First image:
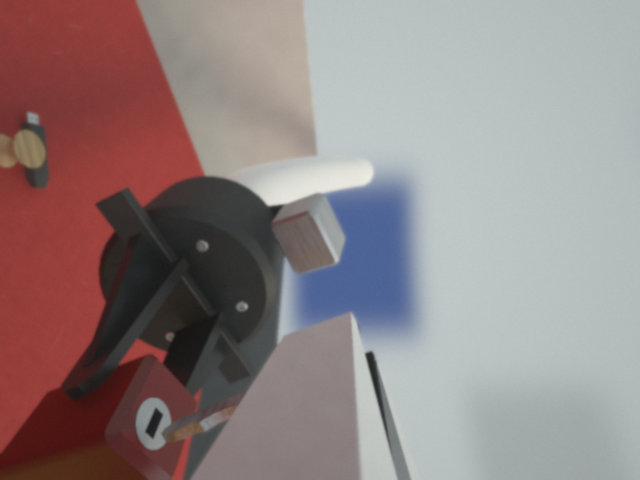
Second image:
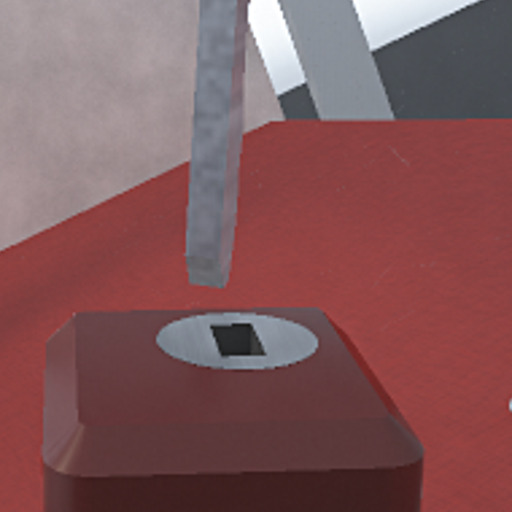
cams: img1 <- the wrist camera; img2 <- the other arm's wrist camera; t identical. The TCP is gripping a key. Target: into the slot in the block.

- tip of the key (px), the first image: [165, 435]
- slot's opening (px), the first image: [154, 422]
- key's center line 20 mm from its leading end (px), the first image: [233, 407]
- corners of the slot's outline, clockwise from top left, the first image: [155, 407], [163, 414], [153, 439], [144, 431]
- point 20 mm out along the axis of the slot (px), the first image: [221, 401]
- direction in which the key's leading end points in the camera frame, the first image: [-0.89, 0.42, 0.18]
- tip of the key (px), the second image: [209, 282]
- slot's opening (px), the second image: [236, 340]
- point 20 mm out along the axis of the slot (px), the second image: [241, 80]
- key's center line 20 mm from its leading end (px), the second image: [225, 28]
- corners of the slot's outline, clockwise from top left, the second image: [209, 325], [251, 324], [266, 356], [220, 357]
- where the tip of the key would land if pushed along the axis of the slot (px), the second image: [208, 325]
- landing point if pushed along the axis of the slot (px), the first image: [153, 439]
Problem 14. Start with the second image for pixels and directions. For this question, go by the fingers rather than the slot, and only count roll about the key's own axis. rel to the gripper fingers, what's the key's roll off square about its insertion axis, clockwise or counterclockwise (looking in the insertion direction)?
clockwise
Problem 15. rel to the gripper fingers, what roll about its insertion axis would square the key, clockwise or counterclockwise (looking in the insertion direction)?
counterclockwise
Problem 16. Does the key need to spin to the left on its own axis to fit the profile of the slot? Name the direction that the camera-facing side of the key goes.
no
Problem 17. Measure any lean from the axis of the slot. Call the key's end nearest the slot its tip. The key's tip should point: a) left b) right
b
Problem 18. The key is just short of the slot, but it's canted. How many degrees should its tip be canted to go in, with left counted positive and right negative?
-3°
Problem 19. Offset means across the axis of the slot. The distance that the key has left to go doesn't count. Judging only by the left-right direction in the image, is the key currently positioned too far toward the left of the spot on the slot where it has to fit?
Yes
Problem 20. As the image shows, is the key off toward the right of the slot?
No
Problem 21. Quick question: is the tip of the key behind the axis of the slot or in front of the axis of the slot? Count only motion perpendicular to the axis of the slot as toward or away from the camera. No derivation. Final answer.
behind
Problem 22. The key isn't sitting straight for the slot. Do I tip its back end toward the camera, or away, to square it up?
Away
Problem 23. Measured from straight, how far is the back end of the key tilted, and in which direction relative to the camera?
2°, toward the camera
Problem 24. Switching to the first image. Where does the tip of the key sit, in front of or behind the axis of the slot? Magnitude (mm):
in front, 1 mm
